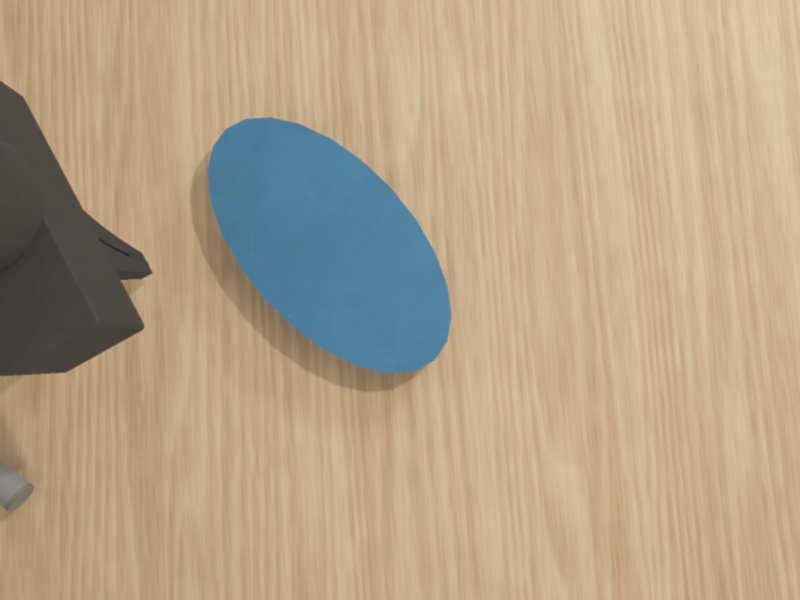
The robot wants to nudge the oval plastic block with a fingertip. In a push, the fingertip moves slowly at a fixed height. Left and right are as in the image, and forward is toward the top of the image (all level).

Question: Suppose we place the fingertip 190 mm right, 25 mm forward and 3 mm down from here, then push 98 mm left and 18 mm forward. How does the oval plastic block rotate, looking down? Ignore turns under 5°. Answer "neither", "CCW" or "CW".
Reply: CCW
